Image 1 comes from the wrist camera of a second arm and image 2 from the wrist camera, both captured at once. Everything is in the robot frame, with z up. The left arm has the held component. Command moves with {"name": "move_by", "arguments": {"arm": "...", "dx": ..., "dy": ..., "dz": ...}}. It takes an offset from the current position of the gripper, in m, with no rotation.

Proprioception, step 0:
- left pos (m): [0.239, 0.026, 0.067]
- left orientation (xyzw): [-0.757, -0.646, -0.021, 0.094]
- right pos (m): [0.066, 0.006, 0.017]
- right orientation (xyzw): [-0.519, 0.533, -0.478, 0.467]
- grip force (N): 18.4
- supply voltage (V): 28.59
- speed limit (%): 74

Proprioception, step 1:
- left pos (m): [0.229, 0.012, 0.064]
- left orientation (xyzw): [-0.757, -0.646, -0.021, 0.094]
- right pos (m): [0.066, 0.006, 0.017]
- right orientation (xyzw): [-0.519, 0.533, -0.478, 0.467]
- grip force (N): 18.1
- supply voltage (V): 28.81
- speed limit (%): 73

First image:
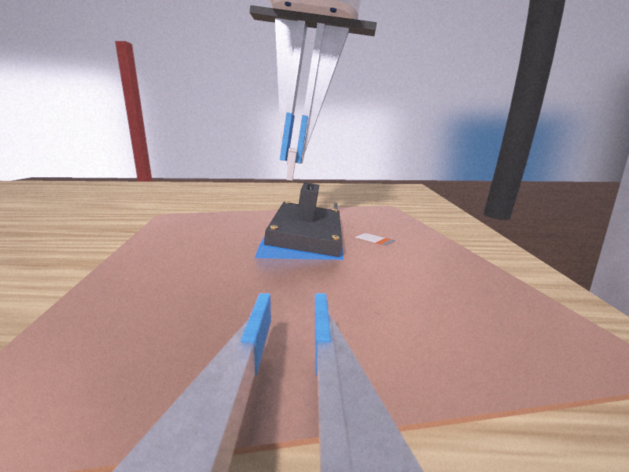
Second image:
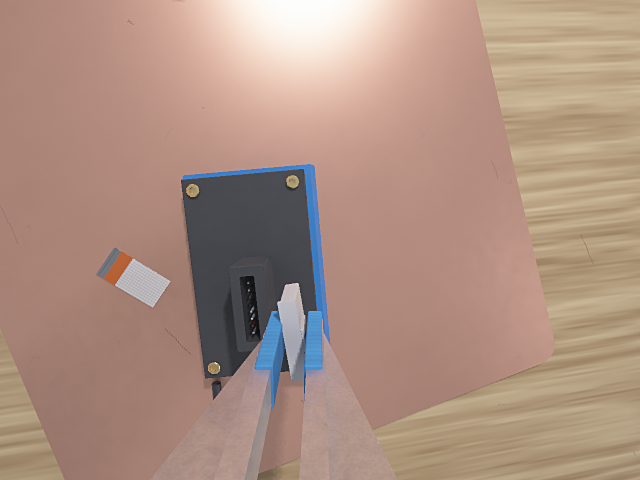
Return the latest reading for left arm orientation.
[-0.757, -0.646, -0.021, 0.094]
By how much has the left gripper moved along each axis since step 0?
[-0.010, -0.014, -0.003]
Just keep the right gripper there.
{"name": "move_by", "arguments": {"arm": "right", "dx": 0.000, "dy": 0.000, "dz": 0.000}}
